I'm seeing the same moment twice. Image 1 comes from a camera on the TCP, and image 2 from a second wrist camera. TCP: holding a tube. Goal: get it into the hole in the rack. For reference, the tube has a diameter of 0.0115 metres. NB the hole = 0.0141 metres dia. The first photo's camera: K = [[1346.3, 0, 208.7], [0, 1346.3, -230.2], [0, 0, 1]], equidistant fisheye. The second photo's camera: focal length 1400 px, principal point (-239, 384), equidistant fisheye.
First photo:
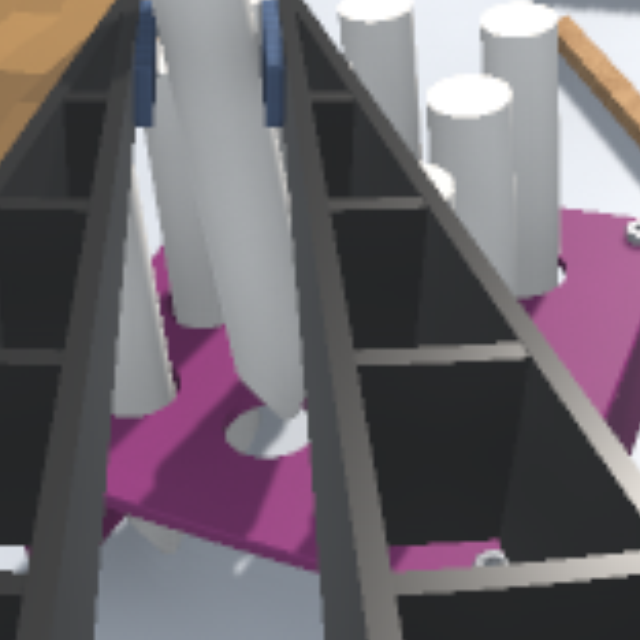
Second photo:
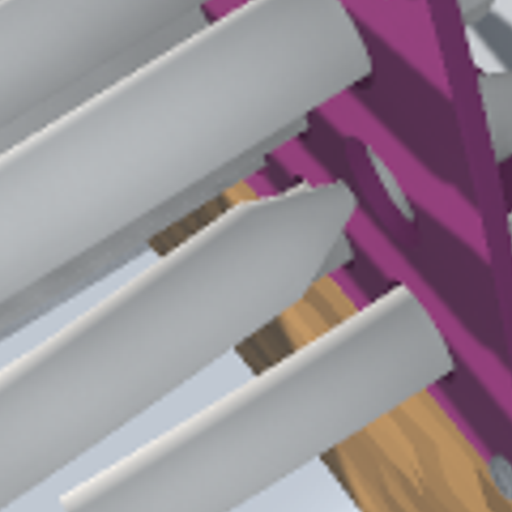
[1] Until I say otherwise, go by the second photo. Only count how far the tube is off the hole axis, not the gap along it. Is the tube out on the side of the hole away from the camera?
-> No

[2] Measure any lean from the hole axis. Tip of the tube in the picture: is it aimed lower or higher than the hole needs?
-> higher

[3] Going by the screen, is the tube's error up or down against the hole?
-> The error is up on the screen.
